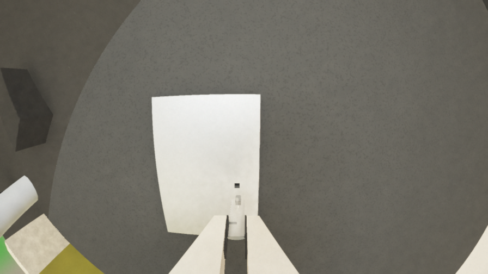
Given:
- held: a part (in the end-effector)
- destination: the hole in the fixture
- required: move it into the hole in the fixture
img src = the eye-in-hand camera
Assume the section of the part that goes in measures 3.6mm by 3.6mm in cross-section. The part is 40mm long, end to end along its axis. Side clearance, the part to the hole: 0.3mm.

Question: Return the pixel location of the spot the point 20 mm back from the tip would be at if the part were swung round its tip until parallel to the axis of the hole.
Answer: [238, 210]
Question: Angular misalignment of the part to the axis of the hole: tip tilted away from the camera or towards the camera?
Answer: Towards
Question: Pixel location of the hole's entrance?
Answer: [237, 185]
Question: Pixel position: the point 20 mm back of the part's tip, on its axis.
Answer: [237, 214]
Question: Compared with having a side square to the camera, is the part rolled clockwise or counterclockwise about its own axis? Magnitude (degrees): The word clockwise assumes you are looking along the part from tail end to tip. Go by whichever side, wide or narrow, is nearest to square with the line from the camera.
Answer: Unclear from this view: probably between 21° clockwise and 35° counterclockwise. I'd look again from closer, or from another side.
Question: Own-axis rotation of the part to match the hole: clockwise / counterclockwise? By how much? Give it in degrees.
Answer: Hard to tell from this view: somewhere between 32° clockwise and 24° counterclockwise. A closer look or another angle would help.
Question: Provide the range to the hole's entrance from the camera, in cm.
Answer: 14.9 cm
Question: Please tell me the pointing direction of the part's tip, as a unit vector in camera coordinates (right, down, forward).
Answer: [0.01, -0.30, 0.96]
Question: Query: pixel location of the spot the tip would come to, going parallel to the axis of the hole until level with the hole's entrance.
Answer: [238, 186]
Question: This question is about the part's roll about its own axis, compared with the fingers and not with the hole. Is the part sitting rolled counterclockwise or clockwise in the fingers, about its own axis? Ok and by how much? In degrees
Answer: Can't tell exactly from this view: somewhere between 46° clockwise and 9° counterclockwise. A closer look or another angle would help.
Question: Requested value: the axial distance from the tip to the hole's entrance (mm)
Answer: 16.3
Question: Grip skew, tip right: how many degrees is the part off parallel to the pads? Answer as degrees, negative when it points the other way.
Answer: +1
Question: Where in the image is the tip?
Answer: [238, 195]
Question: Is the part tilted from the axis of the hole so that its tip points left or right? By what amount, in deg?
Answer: 1° right
